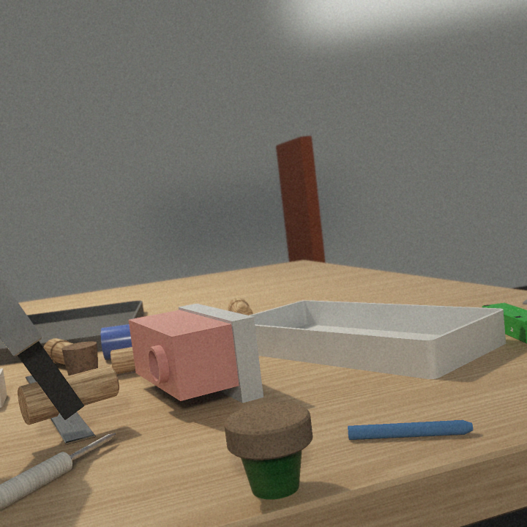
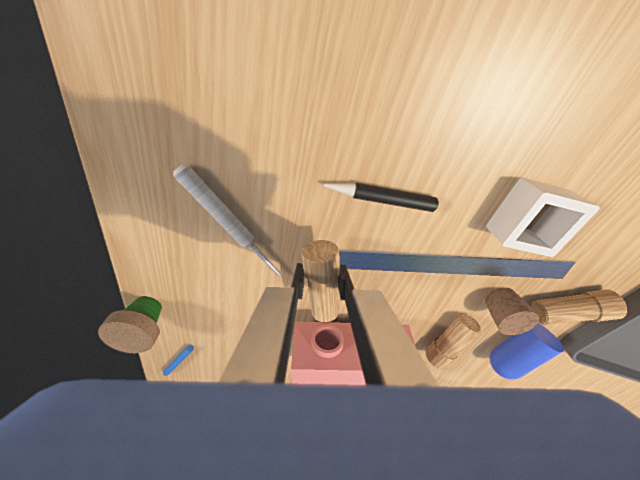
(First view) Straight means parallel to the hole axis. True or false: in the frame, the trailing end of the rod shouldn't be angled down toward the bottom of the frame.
True

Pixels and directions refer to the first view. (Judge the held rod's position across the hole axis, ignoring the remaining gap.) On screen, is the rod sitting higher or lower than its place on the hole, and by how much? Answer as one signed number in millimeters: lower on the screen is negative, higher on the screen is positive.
-3.0 mm

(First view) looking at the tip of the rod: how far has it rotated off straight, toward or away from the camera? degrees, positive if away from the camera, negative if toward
+6°

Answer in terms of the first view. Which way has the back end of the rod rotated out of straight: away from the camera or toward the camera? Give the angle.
Toward the camera, 6°

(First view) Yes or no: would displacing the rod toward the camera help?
No

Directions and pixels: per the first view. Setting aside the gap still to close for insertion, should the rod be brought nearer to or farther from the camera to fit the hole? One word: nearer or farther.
farther

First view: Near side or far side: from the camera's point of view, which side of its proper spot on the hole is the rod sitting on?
Near side
